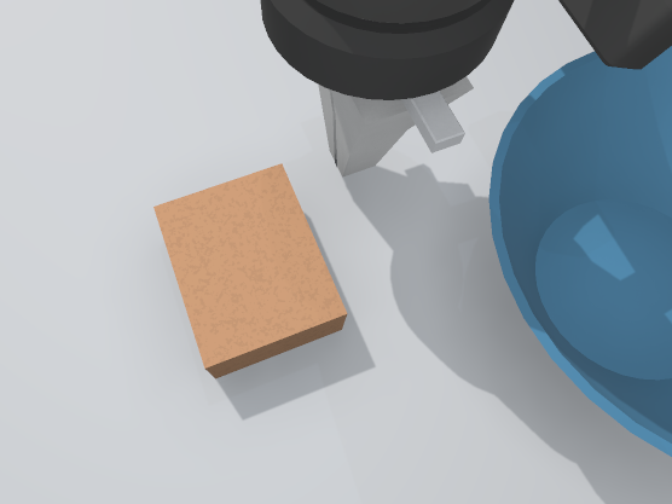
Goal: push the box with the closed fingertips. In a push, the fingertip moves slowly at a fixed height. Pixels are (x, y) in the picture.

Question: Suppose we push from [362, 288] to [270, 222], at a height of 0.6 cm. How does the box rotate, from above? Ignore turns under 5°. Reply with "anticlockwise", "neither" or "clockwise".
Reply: anticlockwise
